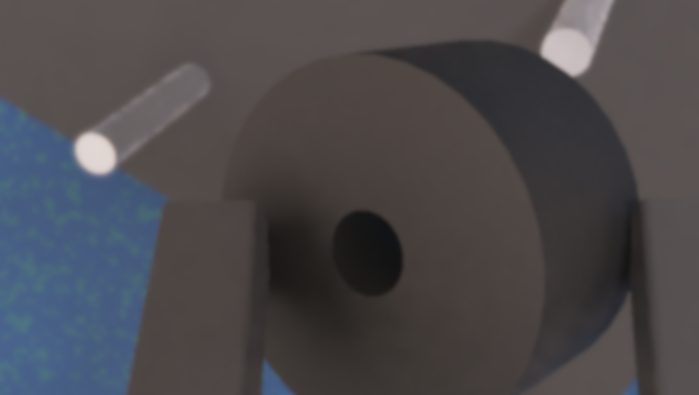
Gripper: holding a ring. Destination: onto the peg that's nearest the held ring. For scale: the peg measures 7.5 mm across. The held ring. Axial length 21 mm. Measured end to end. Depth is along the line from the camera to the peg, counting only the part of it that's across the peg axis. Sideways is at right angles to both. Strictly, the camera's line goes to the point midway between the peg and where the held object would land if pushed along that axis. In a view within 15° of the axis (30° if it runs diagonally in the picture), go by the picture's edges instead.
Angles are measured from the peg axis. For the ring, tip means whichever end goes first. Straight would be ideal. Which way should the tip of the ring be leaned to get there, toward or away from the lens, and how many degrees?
Toward the lens, 3.8°

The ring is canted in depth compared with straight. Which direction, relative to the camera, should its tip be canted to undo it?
Toward the camera

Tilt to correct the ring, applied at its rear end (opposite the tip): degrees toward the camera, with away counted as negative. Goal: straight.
-3.8°

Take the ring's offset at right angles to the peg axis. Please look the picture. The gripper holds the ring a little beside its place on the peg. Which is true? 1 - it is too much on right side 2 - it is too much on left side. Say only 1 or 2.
2

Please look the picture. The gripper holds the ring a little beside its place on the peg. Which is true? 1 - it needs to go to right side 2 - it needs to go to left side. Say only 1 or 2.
1

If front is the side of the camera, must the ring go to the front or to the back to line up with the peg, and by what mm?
To the front, 2.0 mm.

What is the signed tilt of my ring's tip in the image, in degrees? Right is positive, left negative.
22.4°

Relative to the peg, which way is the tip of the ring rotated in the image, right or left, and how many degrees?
Right, 22.4 degrees

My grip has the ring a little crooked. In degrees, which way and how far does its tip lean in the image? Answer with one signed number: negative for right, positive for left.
-22.4°
